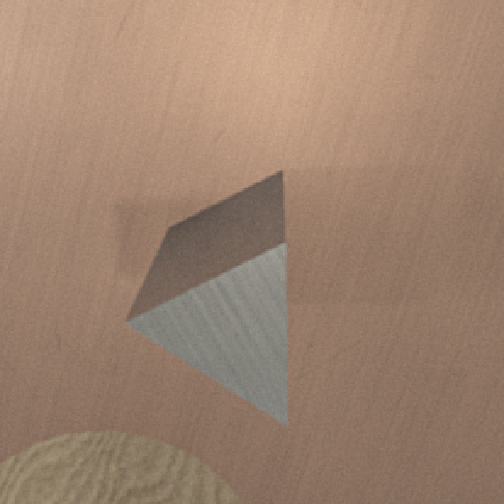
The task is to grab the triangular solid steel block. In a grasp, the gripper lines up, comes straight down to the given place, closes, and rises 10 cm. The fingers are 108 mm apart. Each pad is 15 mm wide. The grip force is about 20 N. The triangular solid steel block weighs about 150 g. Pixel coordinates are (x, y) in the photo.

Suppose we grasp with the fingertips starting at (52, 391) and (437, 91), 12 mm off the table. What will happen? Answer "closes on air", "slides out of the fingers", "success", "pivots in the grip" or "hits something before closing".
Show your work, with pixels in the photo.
Way in: clear.
The fingers overlap it by 32 mm from their tips.
Width at the pads: 28 mm
Once gripped, the pads press on it about 10° from head-on.
Weight: about 150 g
Center of mass: (240, 275), 5 mm horizontally from the middle of where it's gripped
The pads can hold that.
Answer: success
